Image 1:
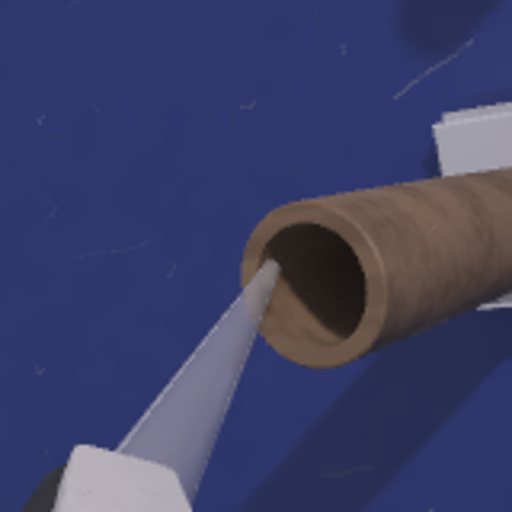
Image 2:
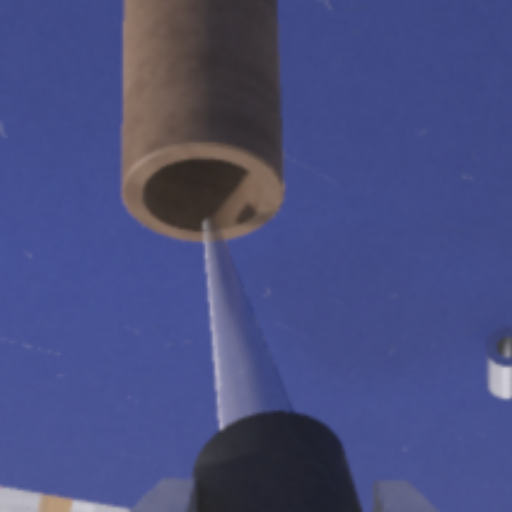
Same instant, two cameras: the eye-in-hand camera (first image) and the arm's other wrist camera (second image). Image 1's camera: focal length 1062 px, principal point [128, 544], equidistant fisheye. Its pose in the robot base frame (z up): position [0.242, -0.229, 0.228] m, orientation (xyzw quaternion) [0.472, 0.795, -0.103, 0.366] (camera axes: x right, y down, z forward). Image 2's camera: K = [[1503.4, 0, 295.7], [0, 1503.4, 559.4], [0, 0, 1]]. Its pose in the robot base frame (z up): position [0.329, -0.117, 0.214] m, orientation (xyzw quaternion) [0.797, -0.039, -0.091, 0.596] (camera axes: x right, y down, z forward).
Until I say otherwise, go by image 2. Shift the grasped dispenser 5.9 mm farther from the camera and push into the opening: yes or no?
No. That move goes the wrong way. Tilt the grasped dispenser's tail end 6.8° left and 23.5° farther from the camera, pivoting on its tip. Shift the grasped dispenser 5.9 mm closer to the camera. Then push it straight in.
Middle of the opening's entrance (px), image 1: [310, 286]
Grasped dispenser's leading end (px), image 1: [272, 267]
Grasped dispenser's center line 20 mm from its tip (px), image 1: [229, 343]
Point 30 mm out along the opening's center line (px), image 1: [169, 330]
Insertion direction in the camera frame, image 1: [0.65, -0.35, 0.67]
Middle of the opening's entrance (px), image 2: [203, 196]
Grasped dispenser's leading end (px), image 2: [210, 224]
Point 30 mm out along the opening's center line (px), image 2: [205, 382]
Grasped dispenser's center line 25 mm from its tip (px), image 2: [234, 324]
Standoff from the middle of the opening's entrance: 0.6 mm
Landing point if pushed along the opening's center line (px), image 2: [210, 220]
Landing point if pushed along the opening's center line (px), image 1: [275, 266]
